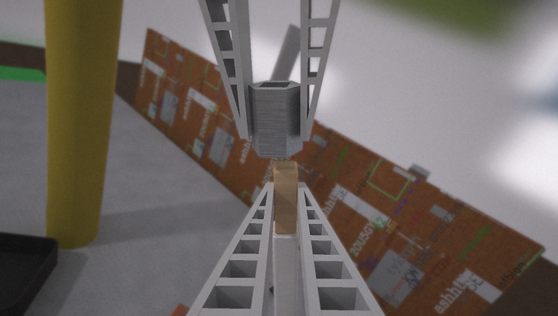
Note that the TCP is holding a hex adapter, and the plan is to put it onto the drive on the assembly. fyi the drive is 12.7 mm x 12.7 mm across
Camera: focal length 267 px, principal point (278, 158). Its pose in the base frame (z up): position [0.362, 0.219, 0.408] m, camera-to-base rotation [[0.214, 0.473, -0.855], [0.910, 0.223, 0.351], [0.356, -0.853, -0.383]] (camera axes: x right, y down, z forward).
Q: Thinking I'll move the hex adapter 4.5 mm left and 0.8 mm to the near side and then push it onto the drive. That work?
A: Not yet. That move goes the wrong way. Roll the hex adapter 8 degrees counterclockwise, as seen from its rear end. Move the hex adapter 4.5 mm right and 0.8 mm to the near side. Then guide it straight on.
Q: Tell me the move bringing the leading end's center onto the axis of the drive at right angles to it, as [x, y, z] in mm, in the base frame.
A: [1.7, 3.9, 1.6]
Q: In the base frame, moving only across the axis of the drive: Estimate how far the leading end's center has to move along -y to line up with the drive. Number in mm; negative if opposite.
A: -3.9
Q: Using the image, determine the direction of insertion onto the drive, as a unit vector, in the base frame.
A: [0.04, 0.37, -0.93]
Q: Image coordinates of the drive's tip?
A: (285, 165)
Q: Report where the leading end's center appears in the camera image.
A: (277, 148)
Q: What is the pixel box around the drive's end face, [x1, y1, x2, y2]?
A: [275, 160, 295, 170]
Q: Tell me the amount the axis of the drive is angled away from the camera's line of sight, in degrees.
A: 62
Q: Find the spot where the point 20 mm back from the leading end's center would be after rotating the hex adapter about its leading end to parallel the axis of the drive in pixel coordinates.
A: (276, 111)
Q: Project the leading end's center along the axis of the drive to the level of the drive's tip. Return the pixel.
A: (277, 164)
